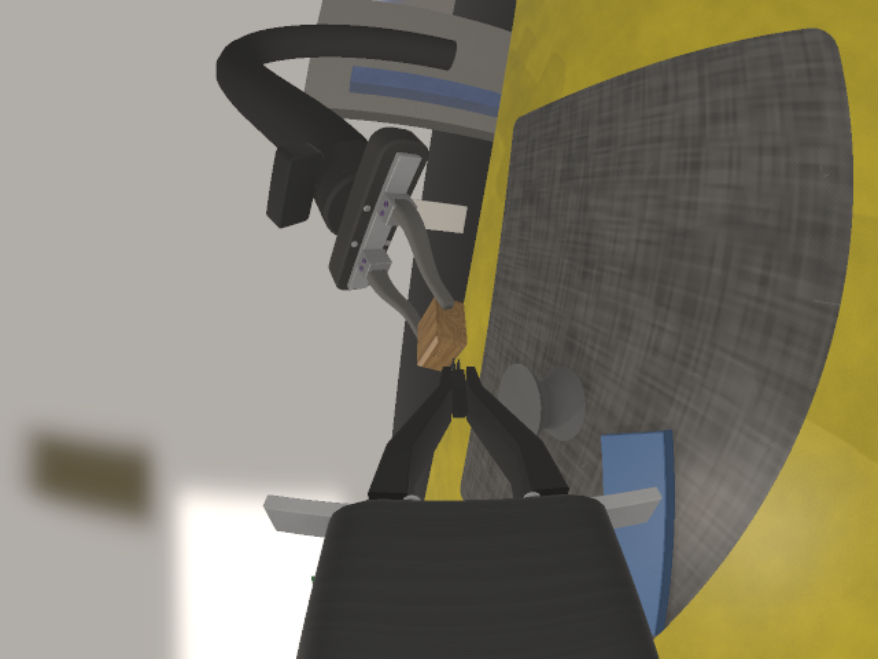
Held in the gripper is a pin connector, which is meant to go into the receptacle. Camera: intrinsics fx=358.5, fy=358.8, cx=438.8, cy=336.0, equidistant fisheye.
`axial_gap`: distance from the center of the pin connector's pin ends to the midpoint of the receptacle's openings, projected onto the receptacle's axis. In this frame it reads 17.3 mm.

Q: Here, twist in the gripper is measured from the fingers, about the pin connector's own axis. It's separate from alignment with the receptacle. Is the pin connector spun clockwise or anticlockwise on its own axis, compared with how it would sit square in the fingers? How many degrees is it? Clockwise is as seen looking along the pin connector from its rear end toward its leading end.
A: Unclear from this view: probably between 26.0° clockwise and 26.0° anticlockwise. I'd look again from closer, or from another side.
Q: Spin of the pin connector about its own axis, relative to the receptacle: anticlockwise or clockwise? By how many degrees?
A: Can't tell exactly from this view: probably between 29.0° clockwise and 23.0° anticlockwise. A closer look or another angle would help.
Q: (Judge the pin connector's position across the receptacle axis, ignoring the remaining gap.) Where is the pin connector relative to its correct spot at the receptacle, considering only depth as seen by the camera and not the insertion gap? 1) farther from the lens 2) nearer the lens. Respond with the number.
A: 2
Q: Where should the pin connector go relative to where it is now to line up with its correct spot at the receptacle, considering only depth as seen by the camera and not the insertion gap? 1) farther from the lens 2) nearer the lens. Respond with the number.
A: 1
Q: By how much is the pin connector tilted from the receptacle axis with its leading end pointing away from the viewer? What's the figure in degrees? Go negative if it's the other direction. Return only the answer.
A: -1.3
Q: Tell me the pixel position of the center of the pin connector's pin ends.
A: [455, 362]
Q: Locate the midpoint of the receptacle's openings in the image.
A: [438, 353]
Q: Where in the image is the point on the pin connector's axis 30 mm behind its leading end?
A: [460, 414]
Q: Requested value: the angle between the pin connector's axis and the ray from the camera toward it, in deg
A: 55.3°
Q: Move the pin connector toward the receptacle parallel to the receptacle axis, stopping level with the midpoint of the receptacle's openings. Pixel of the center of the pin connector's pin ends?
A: [453, 336]
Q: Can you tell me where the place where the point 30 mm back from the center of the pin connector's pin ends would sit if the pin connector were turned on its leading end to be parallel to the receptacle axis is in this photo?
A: [458, 414]
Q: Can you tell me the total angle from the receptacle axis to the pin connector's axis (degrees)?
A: 2.7°
